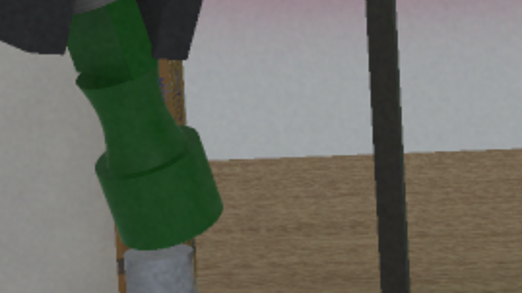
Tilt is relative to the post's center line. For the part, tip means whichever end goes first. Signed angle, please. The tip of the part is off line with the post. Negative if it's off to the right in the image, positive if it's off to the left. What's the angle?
-14°
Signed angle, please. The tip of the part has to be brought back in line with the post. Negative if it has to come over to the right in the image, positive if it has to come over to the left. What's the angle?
14°
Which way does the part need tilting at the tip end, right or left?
Left
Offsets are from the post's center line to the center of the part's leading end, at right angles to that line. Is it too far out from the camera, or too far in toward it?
Too far in toward the camera, 2.8 mm.
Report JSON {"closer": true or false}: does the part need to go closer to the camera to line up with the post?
{"closer": false}
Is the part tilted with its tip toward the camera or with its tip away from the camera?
It's tilted 13° with its tip away from the camera.
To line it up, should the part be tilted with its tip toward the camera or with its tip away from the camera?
Tilt it 13° with its tip toward the camera.
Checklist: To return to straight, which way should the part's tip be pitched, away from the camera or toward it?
The tip should be pitched 13° toward the camera.
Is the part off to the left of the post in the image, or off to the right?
It's off to the right.
